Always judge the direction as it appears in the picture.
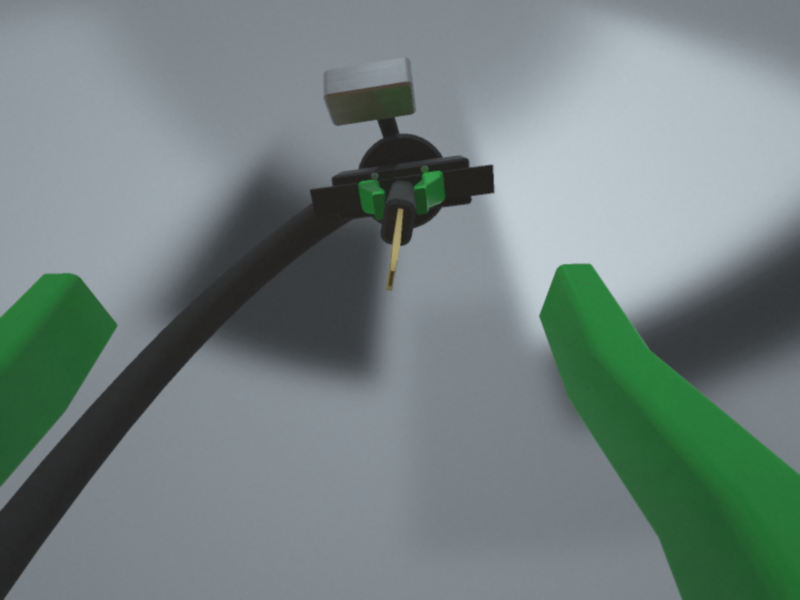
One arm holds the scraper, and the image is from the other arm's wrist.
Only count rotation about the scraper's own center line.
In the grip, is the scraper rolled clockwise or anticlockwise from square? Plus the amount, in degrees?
18° clockwise
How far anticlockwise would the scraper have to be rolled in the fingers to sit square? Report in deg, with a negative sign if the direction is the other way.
18
